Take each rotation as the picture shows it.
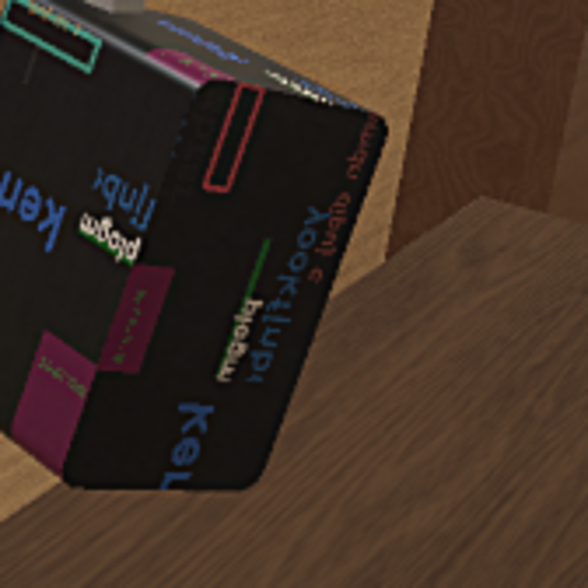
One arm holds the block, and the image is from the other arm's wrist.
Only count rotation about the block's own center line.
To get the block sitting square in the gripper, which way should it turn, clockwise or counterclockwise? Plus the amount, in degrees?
Counterclockwise, 12°
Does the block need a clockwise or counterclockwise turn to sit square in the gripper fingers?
Counterclockwise
